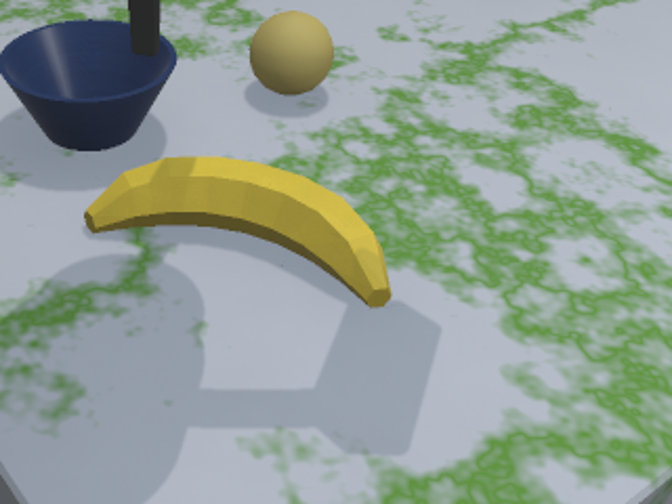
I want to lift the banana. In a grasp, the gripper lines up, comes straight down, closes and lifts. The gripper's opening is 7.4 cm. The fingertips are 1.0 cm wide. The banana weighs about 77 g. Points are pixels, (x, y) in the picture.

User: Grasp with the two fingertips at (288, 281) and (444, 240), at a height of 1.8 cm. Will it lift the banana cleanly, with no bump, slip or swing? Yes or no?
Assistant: No
